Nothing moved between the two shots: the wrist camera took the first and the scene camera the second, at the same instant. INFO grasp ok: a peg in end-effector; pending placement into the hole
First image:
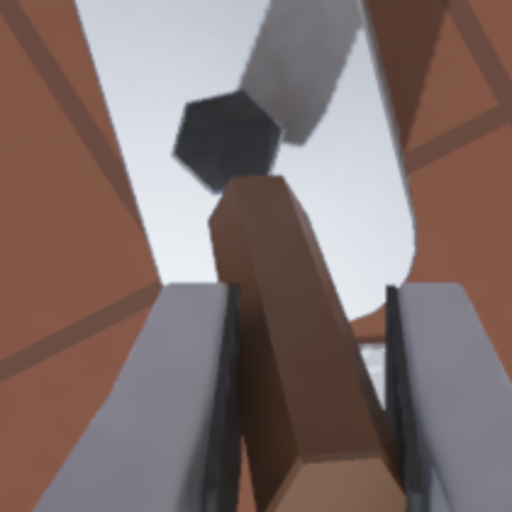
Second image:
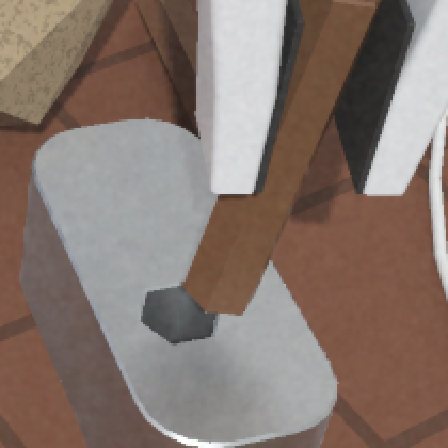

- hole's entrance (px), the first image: [227, 143]
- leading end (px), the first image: [257, 216]
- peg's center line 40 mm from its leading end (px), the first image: [315, 423]
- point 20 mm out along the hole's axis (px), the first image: [214, 222]
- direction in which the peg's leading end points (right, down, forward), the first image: [-0.12, -0.21, 0.97]
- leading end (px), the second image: [218, 292]
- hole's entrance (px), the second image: [179, 312]
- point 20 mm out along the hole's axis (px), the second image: [200, 213]
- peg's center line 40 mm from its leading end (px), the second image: [314, 59]
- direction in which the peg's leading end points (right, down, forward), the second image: [-0.19, 0.70, 0.69]
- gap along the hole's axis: 9.0 mm
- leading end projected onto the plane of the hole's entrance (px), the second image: [207, 335]
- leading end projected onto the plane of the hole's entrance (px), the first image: [260, 181]
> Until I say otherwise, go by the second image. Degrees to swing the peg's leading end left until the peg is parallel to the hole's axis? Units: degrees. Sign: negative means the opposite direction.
-7
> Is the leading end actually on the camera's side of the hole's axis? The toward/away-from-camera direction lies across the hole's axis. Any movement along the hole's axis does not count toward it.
yes
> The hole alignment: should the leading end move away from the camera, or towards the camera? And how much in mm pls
away, 3.3 mm
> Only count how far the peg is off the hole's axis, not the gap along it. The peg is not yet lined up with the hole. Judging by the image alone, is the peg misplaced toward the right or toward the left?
Toward the right
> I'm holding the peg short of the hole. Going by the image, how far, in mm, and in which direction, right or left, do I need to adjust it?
4.7 mm, left
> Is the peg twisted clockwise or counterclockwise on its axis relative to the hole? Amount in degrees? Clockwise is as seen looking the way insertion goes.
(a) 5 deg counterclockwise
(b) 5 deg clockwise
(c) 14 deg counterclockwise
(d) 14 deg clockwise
d
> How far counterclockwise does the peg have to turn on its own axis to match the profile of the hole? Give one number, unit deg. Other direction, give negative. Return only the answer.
+14
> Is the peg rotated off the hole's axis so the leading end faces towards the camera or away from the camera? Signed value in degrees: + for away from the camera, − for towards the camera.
-5
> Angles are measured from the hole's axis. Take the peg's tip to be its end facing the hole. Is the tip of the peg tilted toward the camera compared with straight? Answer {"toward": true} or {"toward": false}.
{"toward": true}
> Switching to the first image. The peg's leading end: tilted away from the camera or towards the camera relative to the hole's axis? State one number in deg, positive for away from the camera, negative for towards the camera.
+4
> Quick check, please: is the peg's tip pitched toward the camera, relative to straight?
No
